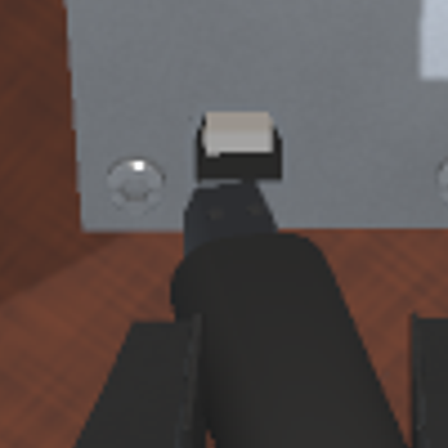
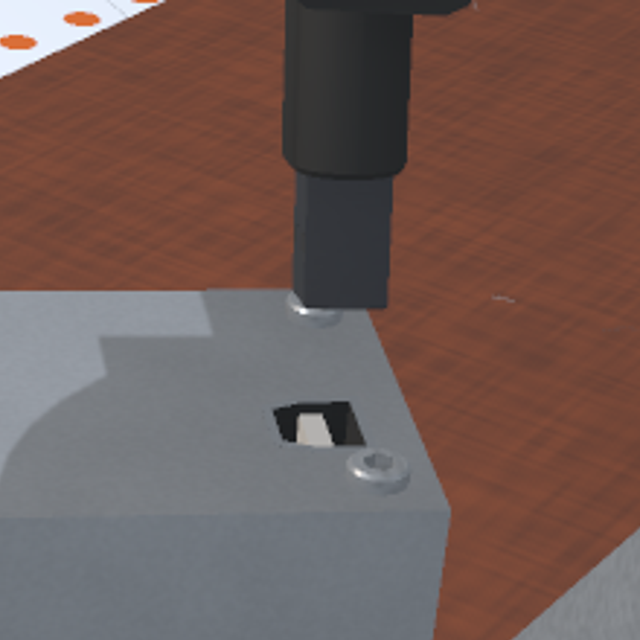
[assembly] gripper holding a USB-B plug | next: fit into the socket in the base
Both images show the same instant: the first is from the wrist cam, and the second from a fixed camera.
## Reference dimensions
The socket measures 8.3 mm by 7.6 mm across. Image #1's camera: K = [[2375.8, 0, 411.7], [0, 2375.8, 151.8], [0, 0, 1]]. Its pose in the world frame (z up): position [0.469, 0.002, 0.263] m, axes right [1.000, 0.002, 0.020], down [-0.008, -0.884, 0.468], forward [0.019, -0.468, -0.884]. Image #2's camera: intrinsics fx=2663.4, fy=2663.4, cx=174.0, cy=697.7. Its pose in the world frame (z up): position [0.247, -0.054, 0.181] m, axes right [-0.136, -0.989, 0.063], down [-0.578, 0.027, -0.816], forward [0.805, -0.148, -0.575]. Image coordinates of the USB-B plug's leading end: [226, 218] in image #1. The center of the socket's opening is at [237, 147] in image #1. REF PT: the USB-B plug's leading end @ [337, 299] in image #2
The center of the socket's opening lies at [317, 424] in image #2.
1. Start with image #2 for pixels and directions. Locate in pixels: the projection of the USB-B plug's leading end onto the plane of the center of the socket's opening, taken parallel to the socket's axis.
[323, 427]
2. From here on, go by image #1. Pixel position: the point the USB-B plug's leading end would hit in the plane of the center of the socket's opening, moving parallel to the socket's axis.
[232, 151]
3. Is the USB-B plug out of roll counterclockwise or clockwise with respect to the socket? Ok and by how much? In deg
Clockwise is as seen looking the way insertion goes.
0.4° clockwise
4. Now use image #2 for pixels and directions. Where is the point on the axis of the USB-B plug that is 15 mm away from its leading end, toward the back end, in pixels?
[344, 129]
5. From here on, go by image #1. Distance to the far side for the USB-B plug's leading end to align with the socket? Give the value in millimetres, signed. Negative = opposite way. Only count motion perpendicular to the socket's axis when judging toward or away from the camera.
-1
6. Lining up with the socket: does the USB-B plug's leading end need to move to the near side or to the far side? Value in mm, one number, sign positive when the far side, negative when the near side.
-1
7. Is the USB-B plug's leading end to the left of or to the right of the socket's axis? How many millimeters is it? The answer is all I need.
0 mm
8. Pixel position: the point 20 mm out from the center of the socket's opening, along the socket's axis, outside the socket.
[227, 252]
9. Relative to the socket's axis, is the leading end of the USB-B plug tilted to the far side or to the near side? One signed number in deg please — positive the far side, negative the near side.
2.7
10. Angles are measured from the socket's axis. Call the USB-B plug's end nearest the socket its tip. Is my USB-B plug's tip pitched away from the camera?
Yes.
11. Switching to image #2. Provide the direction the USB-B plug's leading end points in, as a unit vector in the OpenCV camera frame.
[-0.01, 0.92, 0.39]
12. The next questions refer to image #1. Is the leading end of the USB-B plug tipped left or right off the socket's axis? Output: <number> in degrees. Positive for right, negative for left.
-12.3
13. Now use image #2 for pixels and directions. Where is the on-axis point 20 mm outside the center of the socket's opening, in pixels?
[339, 224]
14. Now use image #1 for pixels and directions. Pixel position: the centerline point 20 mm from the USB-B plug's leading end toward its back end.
[266, 329]
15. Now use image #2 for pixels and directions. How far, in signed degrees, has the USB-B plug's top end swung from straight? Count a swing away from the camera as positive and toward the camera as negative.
+11.9°
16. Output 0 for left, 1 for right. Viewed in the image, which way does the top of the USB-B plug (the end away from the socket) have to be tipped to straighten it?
1
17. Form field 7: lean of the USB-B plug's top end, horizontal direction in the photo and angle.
Left, 4.0°
